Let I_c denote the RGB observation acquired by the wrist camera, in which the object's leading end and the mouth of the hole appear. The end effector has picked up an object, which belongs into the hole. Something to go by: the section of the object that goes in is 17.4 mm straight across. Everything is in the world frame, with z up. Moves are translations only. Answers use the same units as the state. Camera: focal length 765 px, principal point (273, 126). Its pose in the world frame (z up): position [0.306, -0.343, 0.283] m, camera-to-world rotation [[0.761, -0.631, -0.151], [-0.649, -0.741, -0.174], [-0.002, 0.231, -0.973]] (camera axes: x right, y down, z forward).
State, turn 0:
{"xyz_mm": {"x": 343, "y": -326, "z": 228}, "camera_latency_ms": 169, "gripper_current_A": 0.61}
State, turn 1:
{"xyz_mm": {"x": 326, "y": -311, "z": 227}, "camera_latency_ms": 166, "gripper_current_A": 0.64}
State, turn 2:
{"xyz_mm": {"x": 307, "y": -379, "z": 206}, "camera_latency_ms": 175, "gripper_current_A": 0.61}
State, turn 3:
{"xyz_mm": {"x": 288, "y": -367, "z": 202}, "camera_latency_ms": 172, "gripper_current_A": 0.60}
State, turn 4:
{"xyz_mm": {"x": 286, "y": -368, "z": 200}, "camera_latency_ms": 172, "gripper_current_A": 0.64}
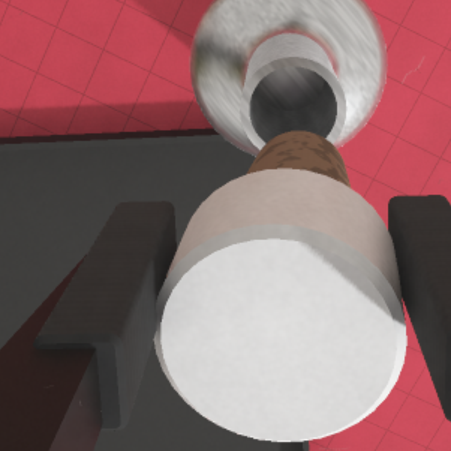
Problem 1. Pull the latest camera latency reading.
172 ms
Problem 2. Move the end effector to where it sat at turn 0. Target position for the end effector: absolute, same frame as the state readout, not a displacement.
{"x": 343, "y": -326, "z": 228}
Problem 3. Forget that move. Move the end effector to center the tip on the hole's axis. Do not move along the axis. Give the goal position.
{"x": 286, "y": -368, "z": 200}
